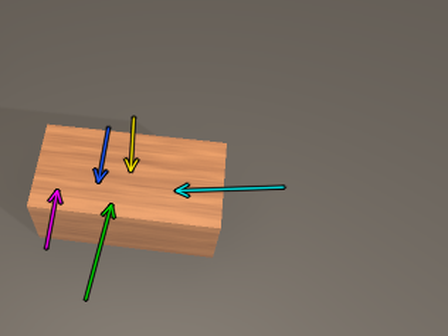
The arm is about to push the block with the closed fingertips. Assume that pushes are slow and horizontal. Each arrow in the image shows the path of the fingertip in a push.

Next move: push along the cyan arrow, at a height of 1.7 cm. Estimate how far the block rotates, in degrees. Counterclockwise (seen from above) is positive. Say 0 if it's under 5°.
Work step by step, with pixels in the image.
The push goes from (283, 187) to (176, 190).
In the image, it goes mostly left.
The center of mass is at (130, 191).
The push's line passes through the center of mass.
Pushing left, through the center of mass, slides it with almost no turn.
Answer: 0
